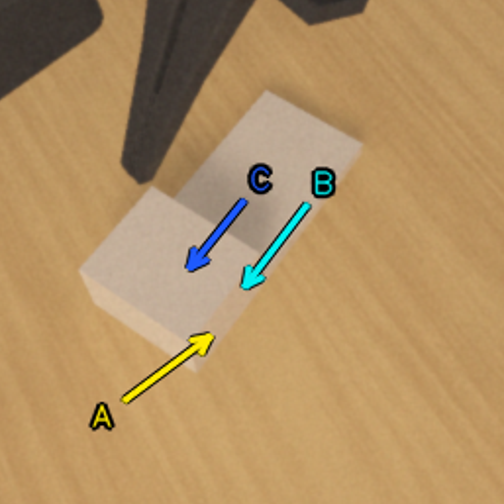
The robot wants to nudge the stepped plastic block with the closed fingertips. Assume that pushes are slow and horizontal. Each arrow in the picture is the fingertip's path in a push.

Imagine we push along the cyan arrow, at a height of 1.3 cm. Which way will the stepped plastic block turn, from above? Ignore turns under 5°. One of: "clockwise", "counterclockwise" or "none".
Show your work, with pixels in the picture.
The push goes from (306, 205) to (245, 285).
In the picture, it goes mostly down.
The center of mass is at (204, 247).
The push's line passes right of the center of mass.
Pushing down, right of the center of mass, turns it clockwise.
Answer: clockwise
